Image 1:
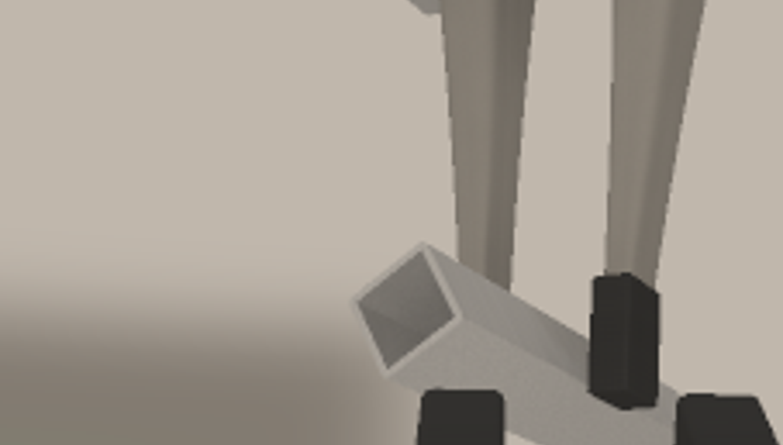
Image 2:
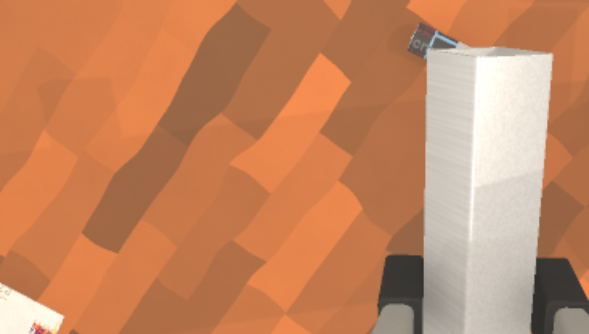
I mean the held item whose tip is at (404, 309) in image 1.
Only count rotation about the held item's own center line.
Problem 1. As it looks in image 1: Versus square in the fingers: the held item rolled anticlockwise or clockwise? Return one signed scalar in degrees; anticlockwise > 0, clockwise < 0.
31

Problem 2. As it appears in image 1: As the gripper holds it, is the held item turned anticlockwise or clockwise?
Anticlockwise
